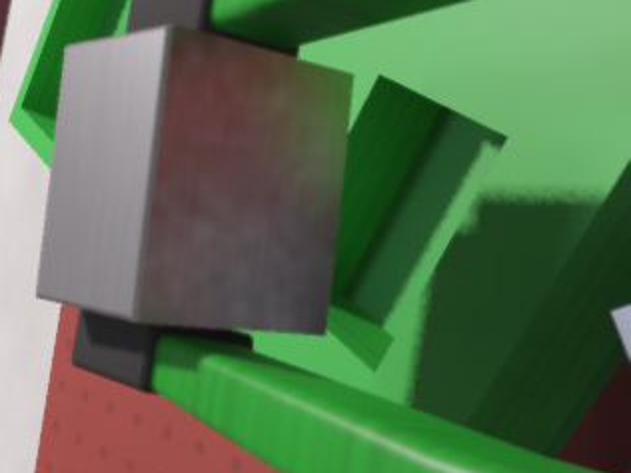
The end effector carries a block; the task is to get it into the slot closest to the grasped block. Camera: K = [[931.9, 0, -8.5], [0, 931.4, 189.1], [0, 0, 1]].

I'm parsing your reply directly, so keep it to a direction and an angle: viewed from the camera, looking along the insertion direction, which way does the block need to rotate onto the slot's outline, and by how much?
clockwise 25°
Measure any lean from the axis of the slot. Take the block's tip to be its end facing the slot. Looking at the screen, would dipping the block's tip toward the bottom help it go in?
Yes
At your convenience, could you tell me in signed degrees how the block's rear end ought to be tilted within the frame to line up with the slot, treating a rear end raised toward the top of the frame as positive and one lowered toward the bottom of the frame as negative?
+2°
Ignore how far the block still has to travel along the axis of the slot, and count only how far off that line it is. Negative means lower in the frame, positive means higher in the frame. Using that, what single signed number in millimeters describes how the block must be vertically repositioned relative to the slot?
+1.0 mm
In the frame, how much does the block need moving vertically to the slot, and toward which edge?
1.0 mm, toward the top edge
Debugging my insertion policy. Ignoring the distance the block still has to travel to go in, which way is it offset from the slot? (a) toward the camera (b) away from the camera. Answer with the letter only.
a
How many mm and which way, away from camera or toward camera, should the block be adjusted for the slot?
7.1 mm away from the camera.
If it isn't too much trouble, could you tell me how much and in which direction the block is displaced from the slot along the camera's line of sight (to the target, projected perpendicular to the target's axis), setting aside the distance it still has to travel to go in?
7.1 mm toward the camera
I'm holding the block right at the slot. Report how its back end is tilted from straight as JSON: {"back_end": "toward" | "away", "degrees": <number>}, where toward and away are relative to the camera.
{"back_end": "toward", "degrees": 5}
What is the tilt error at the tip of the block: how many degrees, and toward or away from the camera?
5° away from the camera
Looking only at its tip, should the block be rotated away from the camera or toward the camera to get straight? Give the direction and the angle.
Toward the camera, 5°
